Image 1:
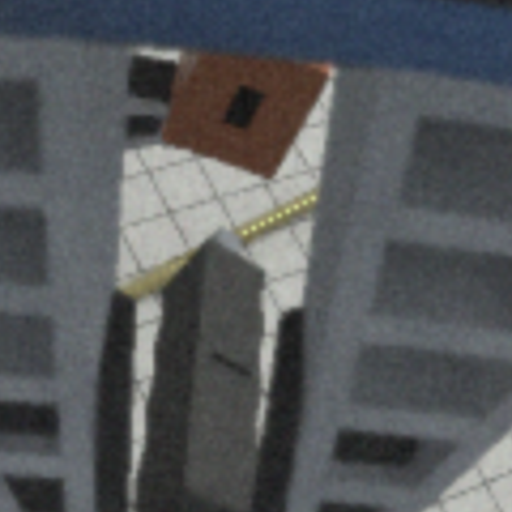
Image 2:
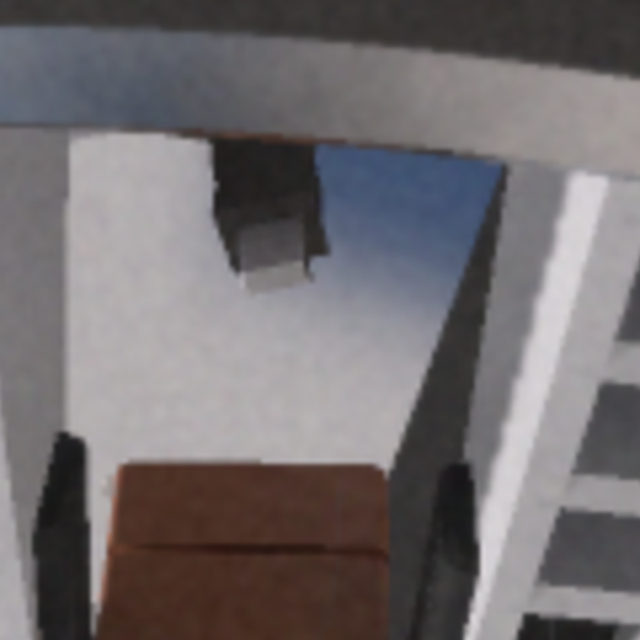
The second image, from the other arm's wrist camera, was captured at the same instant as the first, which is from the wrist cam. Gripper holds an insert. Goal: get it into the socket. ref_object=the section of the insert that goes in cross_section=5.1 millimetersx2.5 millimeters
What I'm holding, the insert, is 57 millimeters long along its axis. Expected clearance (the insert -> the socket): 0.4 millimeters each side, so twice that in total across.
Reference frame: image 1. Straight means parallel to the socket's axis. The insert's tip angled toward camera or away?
away
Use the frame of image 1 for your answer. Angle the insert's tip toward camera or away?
toward
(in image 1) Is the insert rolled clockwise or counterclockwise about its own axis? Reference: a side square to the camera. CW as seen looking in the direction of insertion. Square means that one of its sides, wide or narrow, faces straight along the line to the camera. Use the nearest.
clockwise
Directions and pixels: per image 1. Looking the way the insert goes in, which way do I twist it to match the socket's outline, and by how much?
Counterclockwise, 13.1°
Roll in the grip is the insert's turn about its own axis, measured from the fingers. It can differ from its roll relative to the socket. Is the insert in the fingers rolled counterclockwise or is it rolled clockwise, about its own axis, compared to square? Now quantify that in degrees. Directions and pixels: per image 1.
clockwise, 30.3 degrees
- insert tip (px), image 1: [216, 247]
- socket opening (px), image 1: [243, 107]
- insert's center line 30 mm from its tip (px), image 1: [197, 457]
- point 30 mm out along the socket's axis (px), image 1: [221, 272]
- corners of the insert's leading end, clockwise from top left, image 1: [221, 224], [241, 236], [212, 269], [191, 258]
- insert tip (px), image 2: [275, 278]
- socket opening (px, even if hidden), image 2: [254, 536]
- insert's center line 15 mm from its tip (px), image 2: [266, 168]
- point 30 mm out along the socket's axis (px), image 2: [273, 254]
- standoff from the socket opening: 26 mm
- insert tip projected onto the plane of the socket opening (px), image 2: [260, 529]
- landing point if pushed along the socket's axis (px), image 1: [236, 107]
